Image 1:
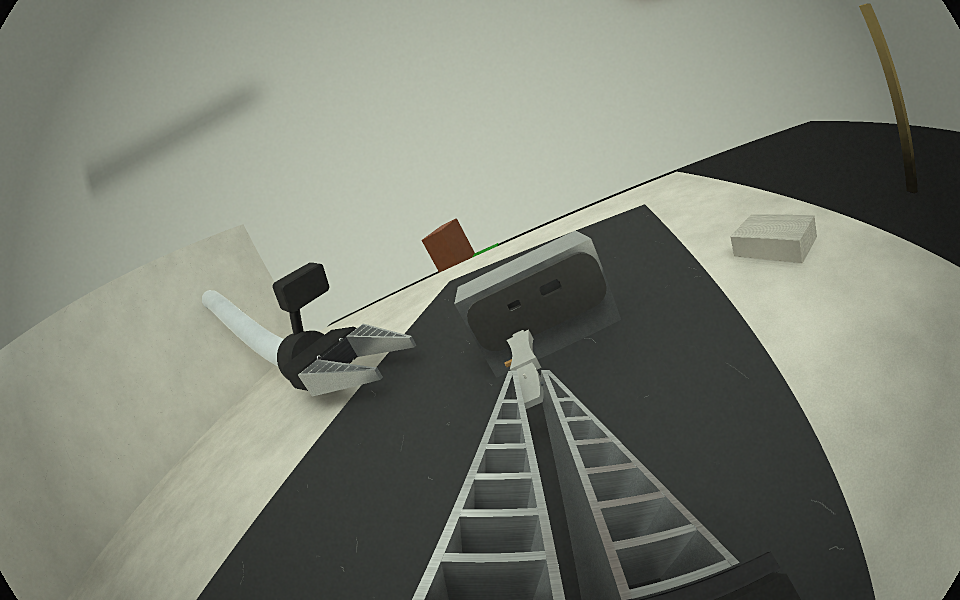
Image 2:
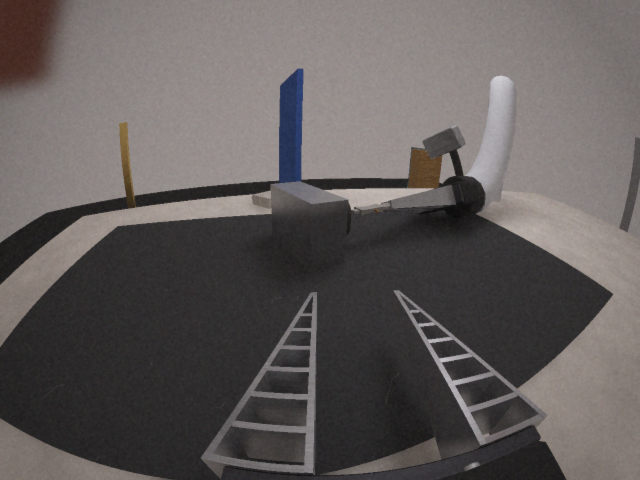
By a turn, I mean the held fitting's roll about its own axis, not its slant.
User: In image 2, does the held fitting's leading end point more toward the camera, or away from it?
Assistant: Toward
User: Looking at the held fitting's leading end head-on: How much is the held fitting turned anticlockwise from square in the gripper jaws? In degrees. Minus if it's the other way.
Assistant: -28
